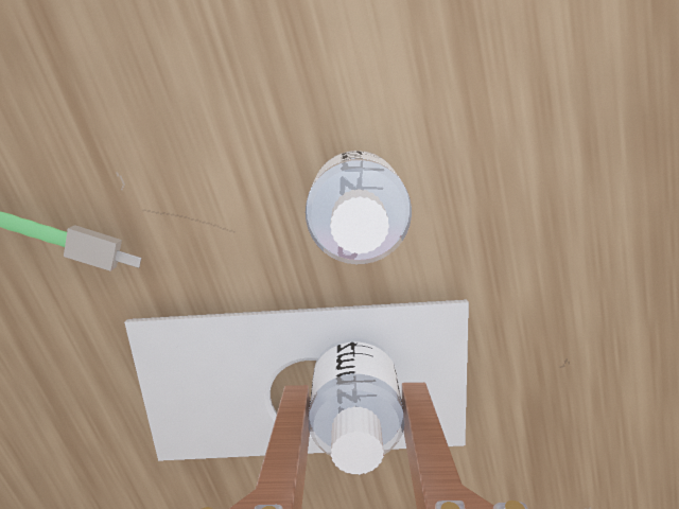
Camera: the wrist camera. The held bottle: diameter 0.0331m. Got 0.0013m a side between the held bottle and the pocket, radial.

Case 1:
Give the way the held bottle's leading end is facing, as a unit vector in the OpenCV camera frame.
[0.01, -0.32, 0.95]
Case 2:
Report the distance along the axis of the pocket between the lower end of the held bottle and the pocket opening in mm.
1.4 mm
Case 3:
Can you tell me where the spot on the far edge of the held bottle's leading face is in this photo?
[352, 402]
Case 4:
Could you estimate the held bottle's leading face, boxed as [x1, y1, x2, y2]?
[319, 340, 390, 402]
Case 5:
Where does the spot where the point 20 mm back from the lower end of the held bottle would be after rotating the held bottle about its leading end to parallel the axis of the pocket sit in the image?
[355, 402]
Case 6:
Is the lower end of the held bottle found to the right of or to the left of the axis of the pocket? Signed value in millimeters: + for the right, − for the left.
17.2
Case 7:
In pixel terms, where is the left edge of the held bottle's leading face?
[319, 370]
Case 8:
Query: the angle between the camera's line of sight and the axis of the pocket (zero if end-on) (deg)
36
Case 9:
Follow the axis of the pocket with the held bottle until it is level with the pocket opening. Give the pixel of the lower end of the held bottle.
[354, 370]
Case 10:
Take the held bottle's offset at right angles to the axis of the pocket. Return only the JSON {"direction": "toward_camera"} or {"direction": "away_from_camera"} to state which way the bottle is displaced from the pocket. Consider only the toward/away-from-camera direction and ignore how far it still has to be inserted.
{"direction": "toward_camera"}
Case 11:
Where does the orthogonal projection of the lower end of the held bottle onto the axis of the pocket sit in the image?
[311, 401]
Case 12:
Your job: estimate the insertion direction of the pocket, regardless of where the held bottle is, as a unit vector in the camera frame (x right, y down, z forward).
[0.01, -0.32, 0.95]
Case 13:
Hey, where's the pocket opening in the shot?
[311, 399]
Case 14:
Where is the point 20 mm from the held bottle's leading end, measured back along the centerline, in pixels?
[355, 402]
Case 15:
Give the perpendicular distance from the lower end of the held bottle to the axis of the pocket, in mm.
22.7
